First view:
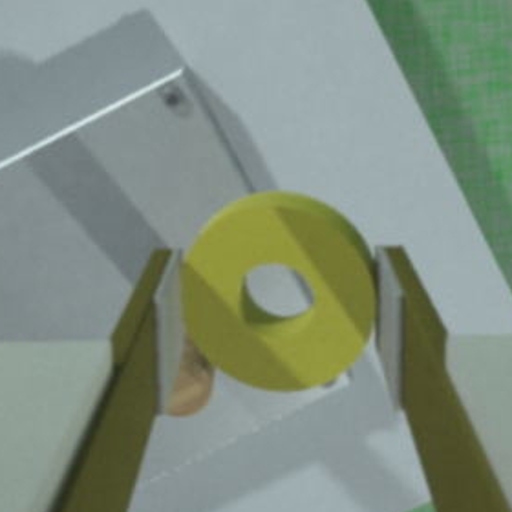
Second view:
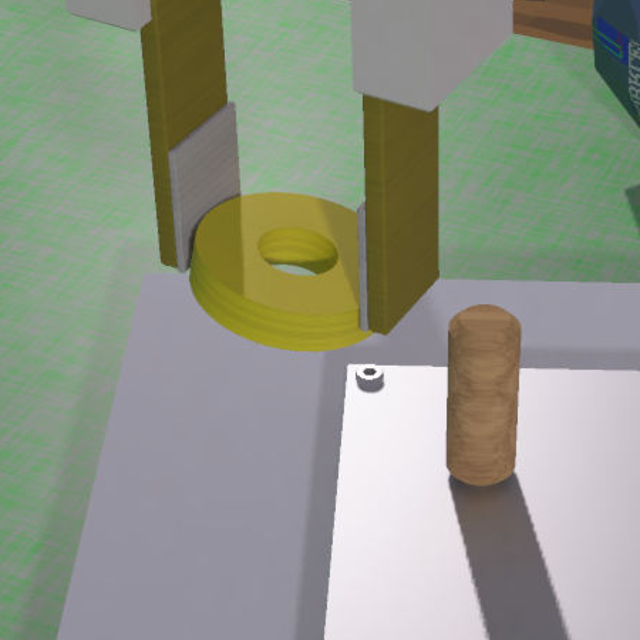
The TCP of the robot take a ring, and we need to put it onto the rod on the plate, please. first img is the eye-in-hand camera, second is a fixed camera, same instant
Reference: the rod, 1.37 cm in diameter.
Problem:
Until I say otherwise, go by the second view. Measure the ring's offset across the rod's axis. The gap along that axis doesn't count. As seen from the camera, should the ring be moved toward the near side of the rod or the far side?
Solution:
far

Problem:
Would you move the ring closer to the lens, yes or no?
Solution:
No

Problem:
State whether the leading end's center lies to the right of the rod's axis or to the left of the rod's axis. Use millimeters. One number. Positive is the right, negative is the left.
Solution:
-35

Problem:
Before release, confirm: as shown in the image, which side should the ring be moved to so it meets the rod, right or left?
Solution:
Right

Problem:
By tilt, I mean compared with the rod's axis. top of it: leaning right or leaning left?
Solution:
right

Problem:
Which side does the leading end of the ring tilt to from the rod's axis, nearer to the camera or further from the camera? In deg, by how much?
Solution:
2° further

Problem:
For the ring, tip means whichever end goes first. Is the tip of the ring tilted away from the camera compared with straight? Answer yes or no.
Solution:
yes
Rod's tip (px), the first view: (179, 393)
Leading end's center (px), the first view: (283, 281)
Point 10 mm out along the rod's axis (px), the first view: (173, 418)
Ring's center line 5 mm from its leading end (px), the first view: (278, 293)
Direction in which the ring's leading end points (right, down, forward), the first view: [0.15, -0.21, 0.97]
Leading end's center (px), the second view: (290, 288)
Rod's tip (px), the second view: (485, 318)
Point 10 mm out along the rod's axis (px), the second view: (486, 274)
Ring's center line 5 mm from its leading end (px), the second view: (295, 265)
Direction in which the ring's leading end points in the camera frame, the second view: [-0.20, 0.82, 0.54]
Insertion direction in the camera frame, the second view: [-0.02, 0.85, 0.52]
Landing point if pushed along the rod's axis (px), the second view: (292, 374)
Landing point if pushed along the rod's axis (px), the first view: (282, 247)

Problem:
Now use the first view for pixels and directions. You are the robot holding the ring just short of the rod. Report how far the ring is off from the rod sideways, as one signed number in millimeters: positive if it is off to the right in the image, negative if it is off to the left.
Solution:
+18 mm
